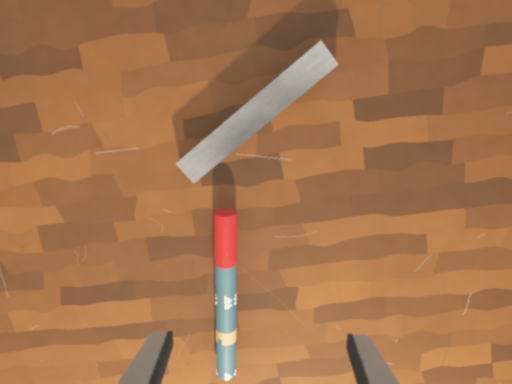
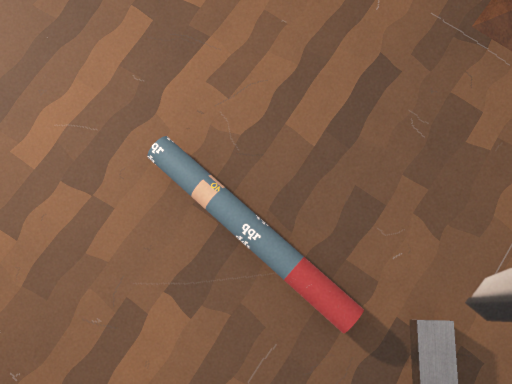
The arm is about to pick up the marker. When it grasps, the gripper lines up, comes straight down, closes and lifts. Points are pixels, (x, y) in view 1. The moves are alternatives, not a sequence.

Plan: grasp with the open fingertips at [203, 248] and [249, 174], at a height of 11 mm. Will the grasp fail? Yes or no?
Yes

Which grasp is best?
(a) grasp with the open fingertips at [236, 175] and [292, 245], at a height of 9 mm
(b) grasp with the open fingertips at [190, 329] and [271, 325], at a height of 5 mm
(b)

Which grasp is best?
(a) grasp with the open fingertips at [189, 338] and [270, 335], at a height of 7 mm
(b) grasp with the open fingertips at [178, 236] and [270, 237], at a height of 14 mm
(a)

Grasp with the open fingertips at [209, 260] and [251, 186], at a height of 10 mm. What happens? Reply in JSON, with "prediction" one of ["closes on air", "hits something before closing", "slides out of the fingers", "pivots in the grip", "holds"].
{"prediction": "slides out of the fingers"}

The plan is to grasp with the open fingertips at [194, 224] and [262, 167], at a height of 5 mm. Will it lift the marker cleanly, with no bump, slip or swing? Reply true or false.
false

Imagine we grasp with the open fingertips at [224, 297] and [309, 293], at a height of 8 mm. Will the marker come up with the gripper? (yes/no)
no
